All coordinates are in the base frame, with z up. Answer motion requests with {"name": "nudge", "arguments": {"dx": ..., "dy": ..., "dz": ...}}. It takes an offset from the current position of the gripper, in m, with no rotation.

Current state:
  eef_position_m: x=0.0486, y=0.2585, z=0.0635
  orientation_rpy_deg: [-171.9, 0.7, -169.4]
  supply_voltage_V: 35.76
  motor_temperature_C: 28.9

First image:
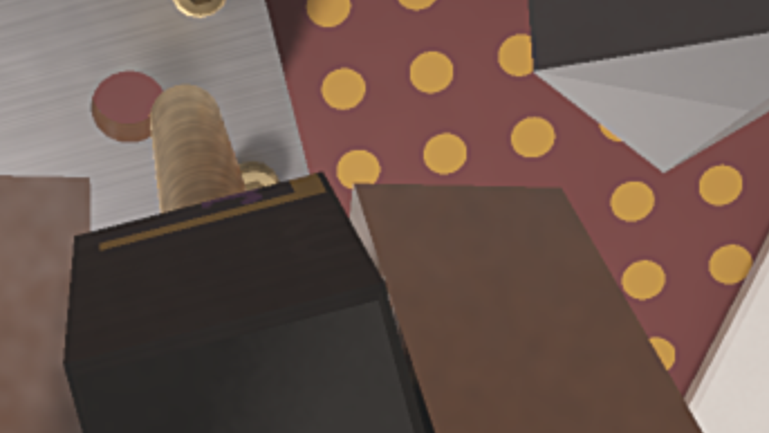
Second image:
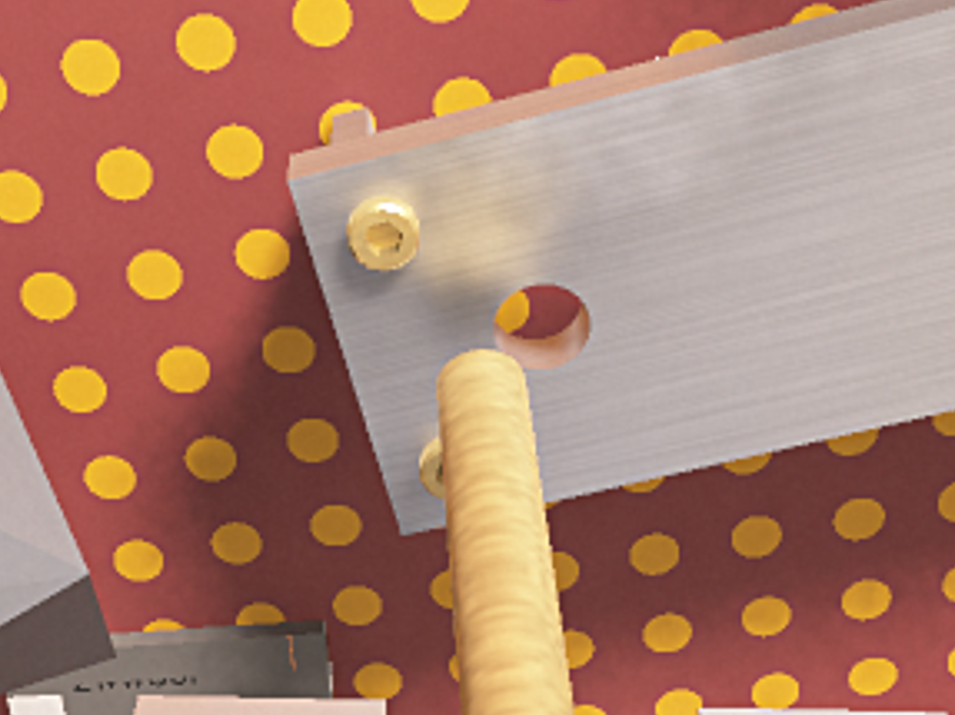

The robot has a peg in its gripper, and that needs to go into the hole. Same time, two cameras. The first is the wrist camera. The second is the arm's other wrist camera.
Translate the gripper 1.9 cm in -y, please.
{"name": "nudge", "arguments": {"dx": 0.0000, "dy": -0.0190, "dz": 0.0000}}

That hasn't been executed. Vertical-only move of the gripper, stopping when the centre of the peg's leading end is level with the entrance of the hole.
{"name": "nudge", "arguments": {"dx": 0.0000, "dy": 0.0000, "dz": -0.0062}}
